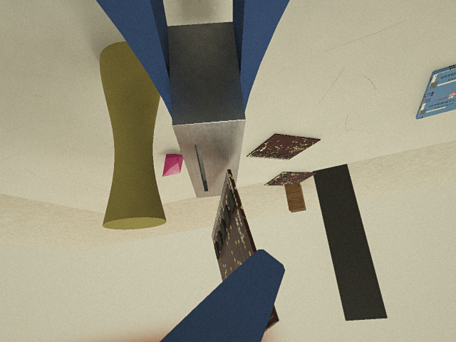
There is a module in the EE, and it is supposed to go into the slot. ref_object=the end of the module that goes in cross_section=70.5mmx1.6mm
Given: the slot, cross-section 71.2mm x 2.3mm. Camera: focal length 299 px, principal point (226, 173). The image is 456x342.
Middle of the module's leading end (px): (219, 207)
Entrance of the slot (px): (202, 173)
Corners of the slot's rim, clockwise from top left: (194, 145), (200, 144), (208, 190), (204, 191)
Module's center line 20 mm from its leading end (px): (228, 239)
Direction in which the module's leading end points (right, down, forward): [-0.24, -0.79, 0.57]
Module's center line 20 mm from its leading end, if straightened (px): (222, 242)
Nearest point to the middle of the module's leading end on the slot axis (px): (204, 198)
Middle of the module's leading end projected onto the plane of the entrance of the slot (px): (217, 184)
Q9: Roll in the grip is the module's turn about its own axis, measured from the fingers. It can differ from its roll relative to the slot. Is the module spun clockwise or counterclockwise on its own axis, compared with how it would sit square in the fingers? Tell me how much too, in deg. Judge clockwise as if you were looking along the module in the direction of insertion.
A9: 6 degrees counterclockwise
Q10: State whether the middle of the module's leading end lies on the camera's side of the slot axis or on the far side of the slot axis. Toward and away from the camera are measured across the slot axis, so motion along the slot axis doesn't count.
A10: Far side
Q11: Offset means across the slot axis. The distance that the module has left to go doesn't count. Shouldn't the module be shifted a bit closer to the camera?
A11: Yes
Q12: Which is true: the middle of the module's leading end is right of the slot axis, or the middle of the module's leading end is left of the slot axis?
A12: Right
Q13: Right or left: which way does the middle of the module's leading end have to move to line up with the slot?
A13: Left
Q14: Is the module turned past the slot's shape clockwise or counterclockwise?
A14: clockwise
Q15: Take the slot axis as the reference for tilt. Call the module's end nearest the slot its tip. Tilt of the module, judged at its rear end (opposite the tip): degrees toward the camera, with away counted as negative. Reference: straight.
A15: 17°
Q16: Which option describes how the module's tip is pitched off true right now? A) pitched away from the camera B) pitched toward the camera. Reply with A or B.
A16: A
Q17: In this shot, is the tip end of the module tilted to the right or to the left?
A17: It's tilted to the left.
